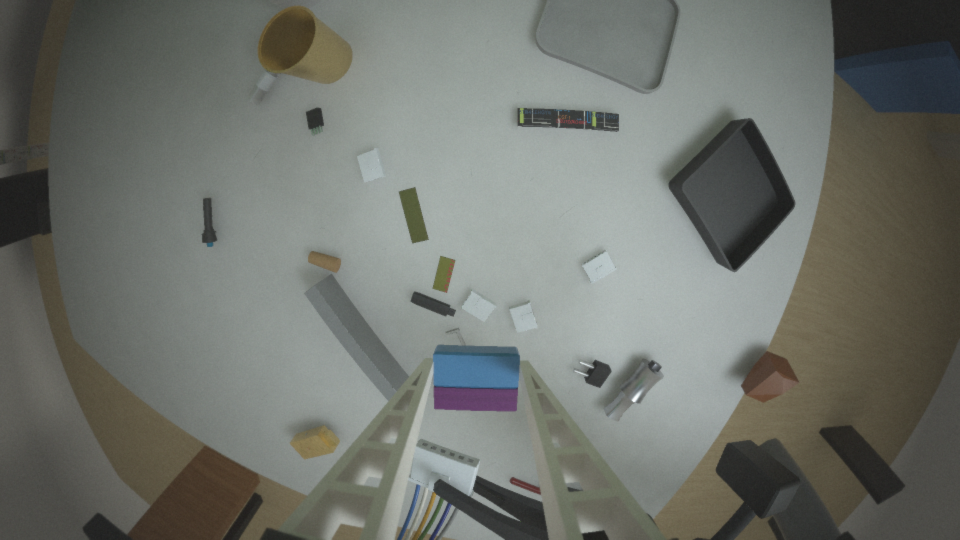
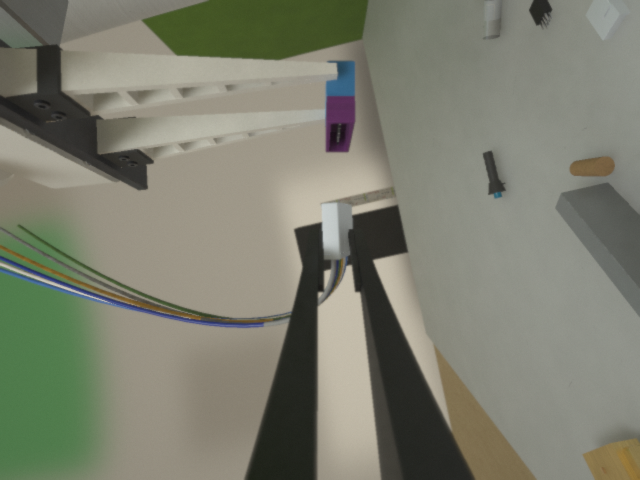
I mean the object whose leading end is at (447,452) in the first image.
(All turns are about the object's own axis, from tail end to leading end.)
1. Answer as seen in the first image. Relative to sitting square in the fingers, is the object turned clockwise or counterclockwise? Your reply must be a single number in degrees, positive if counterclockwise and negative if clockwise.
-15.7
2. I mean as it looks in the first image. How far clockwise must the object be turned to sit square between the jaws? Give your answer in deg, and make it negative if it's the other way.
-15.7
